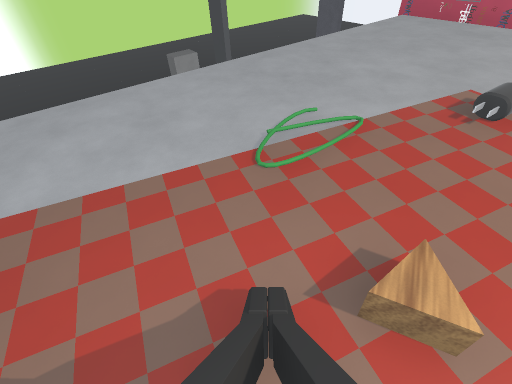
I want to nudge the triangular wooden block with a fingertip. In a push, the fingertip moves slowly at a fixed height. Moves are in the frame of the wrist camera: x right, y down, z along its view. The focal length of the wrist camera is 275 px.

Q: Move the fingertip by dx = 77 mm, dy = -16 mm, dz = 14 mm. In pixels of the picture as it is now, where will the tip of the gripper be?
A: [408, 267]

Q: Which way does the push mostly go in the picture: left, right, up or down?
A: right

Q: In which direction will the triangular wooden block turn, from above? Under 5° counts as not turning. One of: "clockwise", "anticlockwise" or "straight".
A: clockwise

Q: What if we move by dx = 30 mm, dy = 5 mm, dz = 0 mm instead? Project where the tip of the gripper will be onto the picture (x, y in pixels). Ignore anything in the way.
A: [328, 317]

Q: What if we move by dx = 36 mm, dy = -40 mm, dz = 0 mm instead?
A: [341, 226]

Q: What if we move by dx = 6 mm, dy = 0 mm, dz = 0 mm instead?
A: [280, 307]
